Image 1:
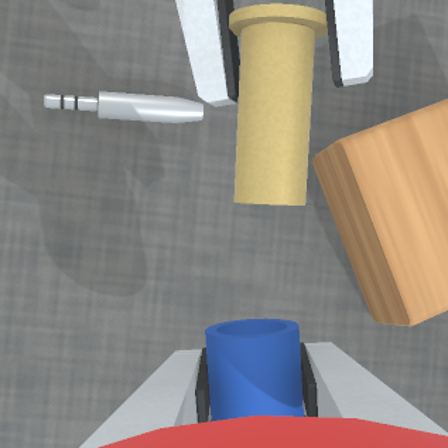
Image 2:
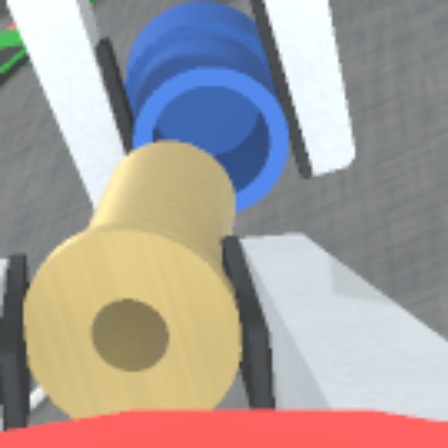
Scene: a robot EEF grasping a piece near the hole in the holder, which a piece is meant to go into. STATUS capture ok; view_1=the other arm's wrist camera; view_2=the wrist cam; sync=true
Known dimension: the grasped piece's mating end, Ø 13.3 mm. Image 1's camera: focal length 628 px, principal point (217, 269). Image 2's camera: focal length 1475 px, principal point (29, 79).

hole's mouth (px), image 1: (251, 327)
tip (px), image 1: (269, 203)
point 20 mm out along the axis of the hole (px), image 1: (245, 223)
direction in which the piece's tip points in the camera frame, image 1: [-0.04, 0.99, 0.12]
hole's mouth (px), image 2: (210, 142)
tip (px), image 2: (170, 203)
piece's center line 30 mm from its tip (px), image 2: (134, 321)
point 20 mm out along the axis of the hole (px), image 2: (217, 194)
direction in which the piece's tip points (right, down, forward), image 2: [0.19, -0.24, 0.95]
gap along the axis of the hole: 23 mm
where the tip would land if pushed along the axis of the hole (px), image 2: (168, 141)
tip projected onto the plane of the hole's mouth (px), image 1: (276, 327)
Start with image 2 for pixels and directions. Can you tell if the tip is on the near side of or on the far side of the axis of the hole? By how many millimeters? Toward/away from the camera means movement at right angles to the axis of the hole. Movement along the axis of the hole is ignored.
near side, 1 mm
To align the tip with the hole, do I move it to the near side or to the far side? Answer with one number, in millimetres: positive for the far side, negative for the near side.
1
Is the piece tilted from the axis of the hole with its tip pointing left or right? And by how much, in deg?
right, 6°
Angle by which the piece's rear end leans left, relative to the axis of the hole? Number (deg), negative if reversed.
6
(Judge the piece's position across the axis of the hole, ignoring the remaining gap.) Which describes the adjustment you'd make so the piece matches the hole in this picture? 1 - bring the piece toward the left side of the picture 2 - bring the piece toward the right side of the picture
2
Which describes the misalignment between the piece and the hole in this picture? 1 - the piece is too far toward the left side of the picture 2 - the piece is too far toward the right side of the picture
1
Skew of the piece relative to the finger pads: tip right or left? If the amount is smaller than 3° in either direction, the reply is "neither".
right
